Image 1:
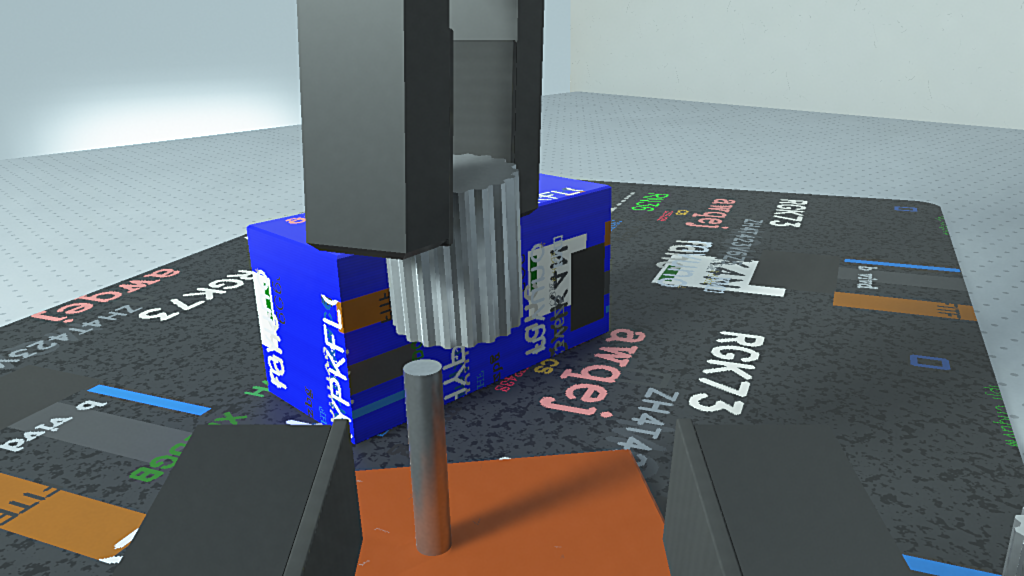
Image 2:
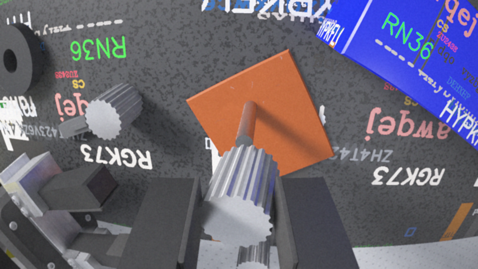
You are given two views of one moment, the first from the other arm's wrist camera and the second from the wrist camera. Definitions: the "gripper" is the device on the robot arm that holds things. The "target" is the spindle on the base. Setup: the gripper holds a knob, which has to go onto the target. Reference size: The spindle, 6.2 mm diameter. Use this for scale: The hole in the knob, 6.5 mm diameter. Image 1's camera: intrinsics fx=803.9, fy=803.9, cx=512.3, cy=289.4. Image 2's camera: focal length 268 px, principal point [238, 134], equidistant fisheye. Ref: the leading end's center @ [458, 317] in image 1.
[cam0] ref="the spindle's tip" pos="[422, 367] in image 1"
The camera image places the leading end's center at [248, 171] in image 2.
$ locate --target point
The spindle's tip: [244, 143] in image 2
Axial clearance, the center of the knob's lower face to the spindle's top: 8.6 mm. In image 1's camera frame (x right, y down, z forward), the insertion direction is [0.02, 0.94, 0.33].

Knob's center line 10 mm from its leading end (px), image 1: [454, 259]
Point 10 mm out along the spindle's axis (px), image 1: [418, 309]
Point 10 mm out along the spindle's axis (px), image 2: [241, 158]
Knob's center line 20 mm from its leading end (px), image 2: [236, 213]
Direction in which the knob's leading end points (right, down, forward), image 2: [0.20, -0.47, 0.86]
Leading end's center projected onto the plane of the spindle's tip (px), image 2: [250, 157]
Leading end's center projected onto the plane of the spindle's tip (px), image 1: [460, 366]
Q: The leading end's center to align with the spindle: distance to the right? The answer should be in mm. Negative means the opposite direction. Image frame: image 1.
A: -6.2
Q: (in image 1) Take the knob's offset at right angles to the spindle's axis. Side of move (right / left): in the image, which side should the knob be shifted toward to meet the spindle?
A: Left
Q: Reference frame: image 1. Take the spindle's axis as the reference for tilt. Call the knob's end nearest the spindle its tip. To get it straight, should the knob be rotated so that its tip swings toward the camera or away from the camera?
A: Toward the camera
